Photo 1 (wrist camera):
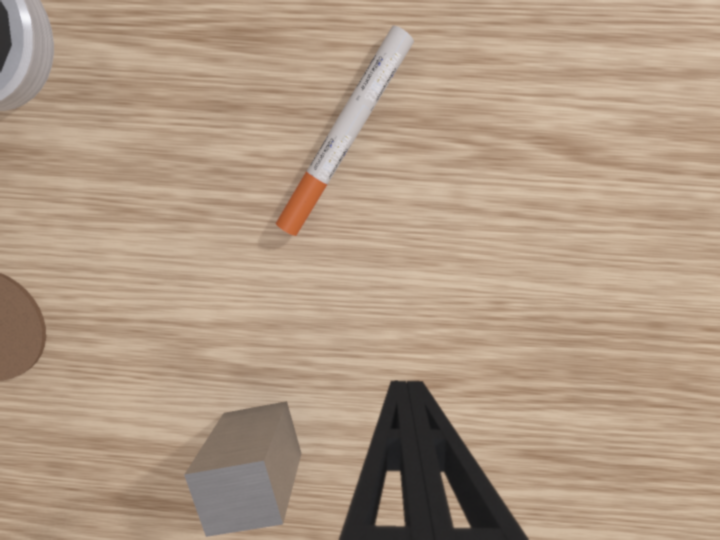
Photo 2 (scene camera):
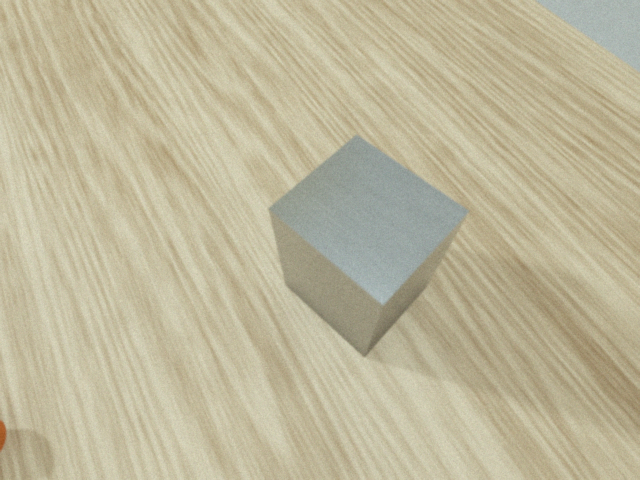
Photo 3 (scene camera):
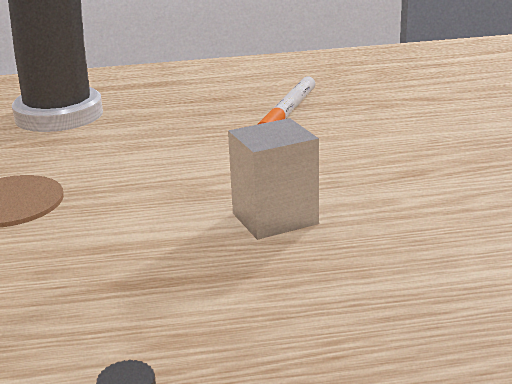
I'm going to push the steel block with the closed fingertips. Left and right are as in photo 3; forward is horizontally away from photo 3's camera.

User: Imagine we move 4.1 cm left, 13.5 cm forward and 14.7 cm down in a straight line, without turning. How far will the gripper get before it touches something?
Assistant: All the way
